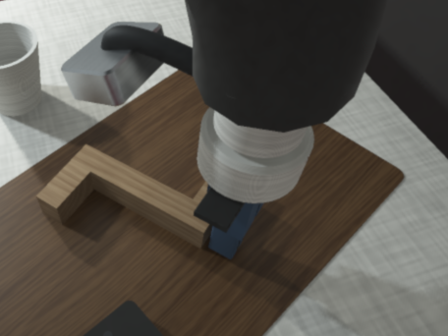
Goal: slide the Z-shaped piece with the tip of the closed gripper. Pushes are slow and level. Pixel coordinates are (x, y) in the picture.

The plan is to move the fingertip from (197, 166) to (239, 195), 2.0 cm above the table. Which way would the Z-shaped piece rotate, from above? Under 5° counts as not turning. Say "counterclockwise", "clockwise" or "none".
clockwise
